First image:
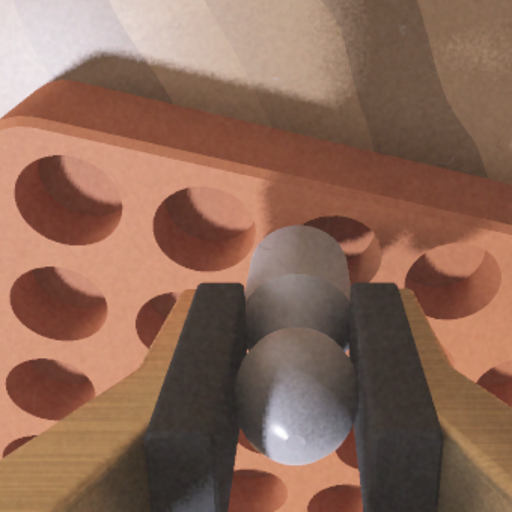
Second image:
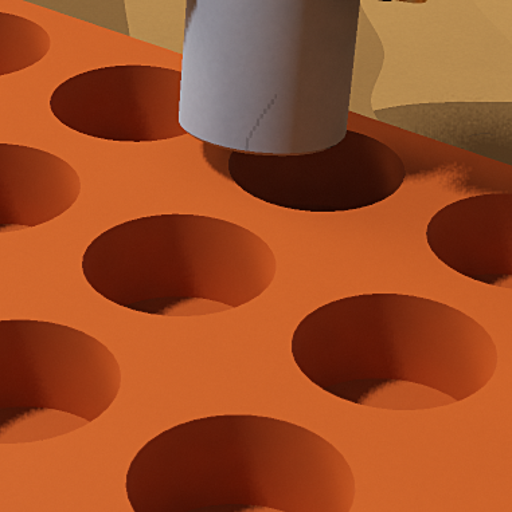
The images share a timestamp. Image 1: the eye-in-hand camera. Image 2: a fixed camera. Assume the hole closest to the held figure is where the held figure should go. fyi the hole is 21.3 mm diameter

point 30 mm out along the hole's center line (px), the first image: [341, 370]
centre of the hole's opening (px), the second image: [316, 167]
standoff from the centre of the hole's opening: 3.7 mm
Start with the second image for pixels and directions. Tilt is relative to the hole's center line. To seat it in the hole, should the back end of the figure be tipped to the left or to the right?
left
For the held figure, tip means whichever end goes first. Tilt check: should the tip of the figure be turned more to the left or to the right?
right
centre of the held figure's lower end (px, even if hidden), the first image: [298, 268]
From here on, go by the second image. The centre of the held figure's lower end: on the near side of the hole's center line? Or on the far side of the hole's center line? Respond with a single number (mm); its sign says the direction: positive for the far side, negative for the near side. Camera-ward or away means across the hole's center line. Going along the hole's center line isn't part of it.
2.2
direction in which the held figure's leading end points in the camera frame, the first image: [-0.01, -0.28, 0.96]
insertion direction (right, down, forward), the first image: [-0.01, -0.43, 0.90]
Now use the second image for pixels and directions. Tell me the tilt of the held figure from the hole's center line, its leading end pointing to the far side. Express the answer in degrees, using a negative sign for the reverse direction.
-9
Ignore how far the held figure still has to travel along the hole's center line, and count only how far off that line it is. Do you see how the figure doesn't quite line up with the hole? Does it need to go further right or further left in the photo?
It needs to go further right.
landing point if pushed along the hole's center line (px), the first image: [298, 257]
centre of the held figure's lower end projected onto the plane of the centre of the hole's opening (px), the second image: [261, 155]
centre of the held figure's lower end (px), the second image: [262, 128]
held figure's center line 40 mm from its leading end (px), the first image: [296, 414]
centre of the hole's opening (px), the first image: [332, 257]
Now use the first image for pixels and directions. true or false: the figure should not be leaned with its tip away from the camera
true
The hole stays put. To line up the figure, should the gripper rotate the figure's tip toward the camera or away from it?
Rotate the tip 9° toward the camera.
